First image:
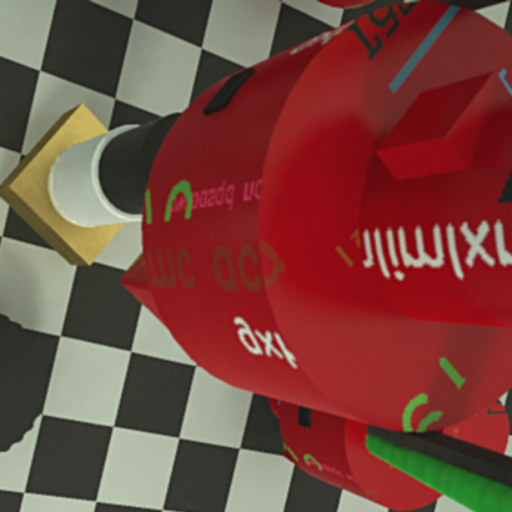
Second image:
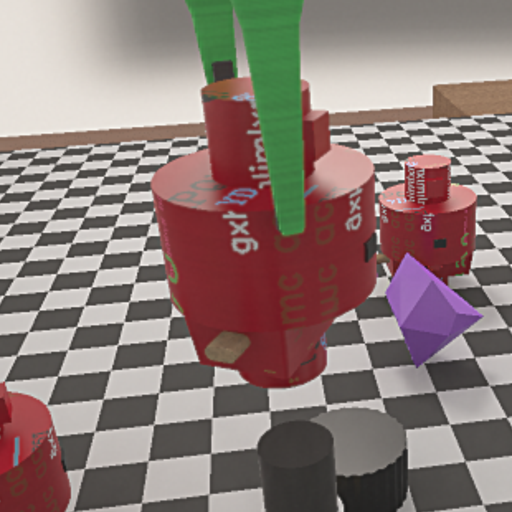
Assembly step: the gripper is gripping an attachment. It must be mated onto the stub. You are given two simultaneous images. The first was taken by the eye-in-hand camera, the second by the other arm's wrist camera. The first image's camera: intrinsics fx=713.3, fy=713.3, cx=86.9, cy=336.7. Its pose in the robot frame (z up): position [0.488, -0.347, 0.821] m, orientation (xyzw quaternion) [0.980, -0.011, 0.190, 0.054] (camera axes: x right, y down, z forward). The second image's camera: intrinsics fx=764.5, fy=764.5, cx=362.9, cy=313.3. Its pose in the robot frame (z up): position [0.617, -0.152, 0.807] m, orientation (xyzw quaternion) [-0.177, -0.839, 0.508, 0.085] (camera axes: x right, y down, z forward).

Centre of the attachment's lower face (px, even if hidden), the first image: (204, 239)
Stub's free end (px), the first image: (183, 160)
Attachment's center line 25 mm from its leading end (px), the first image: (277, 234)
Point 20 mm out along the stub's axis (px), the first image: (231, 148)
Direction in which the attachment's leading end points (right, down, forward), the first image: [-0.37, -0.09, 0.92]
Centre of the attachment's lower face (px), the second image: (282, 364)
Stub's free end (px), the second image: (295, 443)
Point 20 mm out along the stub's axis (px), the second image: (289, 385)
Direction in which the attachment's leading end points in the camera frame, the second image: [0.03, 0.88, 0.48]
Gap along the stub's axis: 15 mm
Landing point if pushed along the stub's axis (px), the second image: (287, 406)
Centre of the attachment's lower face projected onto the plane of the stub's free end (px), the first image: (170, 241)
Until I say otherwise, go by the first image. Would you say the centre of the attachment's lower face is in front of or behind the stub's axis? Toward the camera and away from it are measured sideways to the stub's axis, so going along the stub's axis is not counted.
In front
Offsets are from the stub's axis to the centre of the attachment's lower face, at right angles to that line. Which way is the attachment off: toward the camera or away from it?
Toward the camera, 6 mm.
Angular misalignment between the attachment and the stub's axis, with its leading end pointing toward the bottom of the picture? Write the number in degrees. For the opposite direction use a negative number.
+1
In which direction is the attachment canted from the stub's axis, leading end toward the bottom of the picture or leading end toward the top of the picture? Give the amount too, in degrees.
1° down
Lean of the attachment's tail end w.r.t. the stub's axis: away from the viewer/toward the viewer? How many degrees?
0°
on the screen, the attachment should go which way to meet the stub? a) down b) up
b
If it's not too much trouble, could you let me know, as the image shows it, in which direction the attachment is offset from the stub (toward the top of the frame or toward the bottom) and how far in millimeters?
Toward the bottom of the frame, 18 mm
